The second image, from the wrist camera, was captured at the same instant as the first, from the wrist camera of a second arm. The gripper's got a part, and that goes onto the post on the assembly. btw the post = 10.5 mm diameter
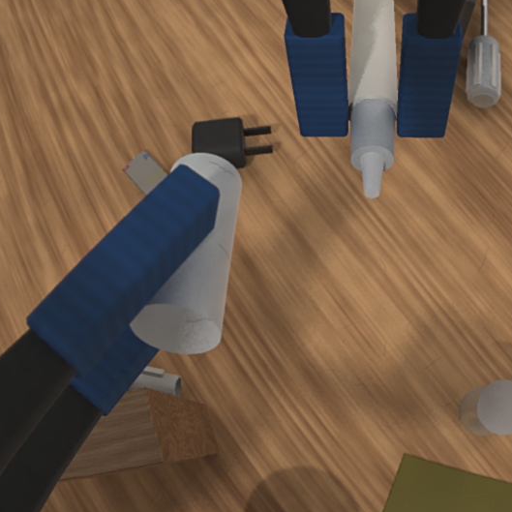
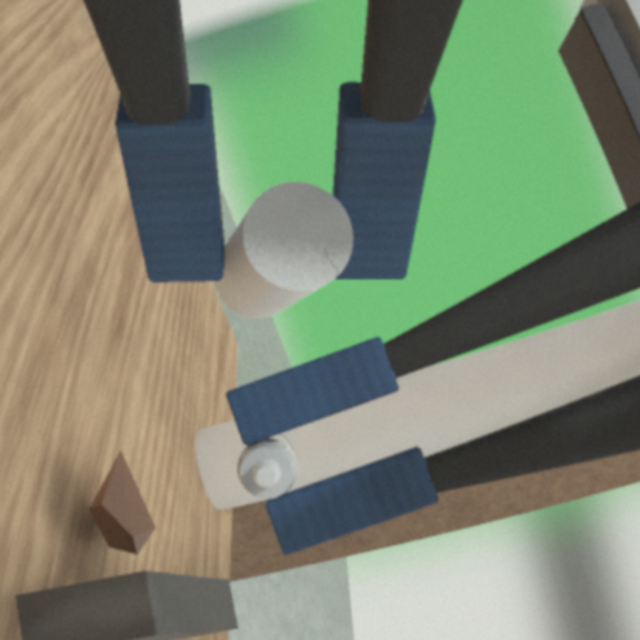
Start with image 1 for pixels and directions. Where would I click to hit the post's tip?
(371, 193)

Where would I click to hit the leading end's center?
(205, 180)

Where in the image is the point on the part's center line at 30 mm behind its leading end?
(178, 309)

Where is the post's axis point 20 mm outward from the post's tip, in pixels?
(371, 279)

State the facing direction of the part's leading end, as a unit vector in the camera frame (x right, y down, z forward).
[-0.07, -0.68, 0.73]

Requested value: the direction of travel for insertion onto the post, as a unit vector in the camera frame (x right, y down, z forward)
[0.01, -0.80, 0.61]

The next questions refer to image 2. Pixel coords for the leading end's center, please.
(256, 276)

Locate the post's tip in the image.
(265, 476)

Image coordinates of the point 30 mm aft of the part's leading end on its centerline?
(292, 241)

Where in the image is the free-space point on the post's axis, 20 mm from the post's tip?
(263, 485)

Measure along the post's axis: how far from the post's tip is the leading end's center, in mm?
4.7 mm

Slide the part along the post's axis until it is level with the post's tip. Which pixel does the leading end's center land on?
(257, 280)

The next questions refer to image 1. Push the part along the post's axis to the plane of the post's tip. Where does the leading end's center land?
(210, 162)

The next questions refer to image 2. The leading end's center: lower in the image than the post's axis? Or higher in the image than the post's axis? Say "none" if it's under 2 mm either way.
Higher

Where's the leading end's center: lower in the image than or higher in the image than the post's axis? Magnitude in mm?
Higher, 33.7 mm

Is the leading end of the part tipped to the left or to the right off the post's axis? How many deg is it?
Left, 11°

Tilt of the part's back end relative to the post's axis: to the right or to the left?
Right

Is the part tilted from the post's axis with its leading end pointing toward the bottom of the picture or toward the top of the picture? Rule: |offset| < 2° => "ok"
ok

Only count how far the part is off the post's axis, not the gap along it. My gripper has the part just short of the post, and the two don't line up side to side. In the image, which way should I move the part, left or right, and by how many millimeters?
Right, 1.5 mm

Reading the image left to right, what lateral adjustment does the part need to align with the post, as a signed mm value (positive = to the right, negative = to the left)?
+1.5 mm
